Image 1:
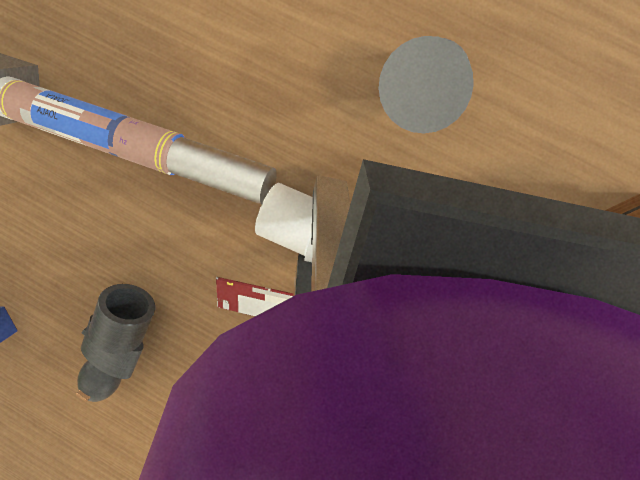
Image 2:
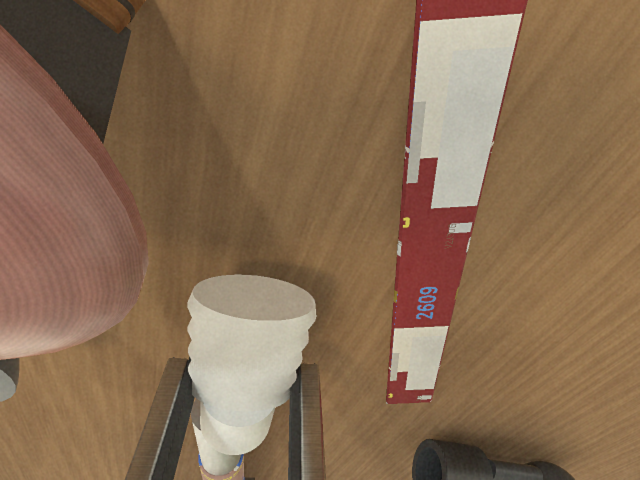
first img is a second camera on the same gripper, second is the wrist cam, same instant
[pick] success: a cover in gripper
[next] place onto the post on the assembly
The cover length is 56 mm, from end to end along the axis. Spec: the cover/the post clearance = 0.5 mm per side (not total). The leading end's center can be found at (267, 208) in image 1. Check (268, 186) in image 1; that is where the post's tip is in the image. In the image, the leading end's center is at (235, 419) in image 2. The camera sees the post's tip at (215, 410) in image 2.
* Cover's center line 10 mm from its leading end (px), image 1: (293, 220)
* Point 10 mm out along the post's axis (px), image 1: (295, 195)
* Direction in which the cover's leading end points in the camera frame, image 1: [-0.91, -0.40, 0.11]
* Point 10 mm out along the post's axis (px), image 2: (212, 394)
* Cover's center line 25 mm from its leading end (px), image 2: (242, 375)
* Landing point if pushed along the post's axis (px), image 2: (236, 422)
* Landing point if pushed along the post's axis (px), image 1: (261, 206)

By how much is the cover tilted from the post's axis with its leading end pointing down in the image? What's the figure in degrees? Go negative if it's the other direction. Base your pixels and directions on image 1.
-4

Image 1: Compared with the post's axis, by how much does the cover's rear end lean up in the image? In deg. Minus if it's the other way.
-4

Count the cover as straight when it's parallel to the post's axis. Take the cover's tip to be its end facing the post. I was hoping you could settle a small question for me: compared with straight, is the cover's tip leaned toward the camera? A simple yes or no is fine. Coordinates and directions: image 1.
Yes

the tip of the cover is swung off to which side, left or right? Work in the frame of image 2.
left

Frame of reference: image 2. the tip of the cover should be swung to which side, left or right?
right
